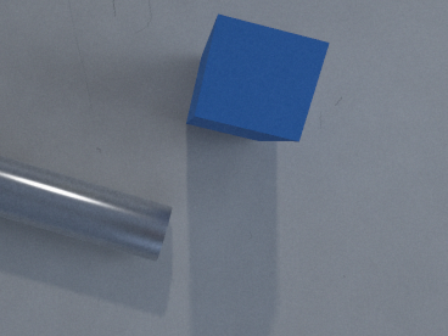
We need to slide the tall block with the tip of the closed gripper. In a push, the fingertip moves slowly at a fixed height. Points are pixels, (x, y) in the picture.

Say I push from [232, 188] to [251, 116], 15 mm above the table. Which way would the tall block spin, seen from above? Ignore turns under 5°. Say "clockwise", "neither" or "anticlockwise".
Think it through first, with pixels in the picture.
In the picture, it goes mostly up.
The center of mass is at [242, 92]. Projected to the push's height, it's at [235, 96].
The push's line passes right of the center of mass.
Pushing up, right of the center of mass, turns it counterclockwise.
Answer: anticlockwise
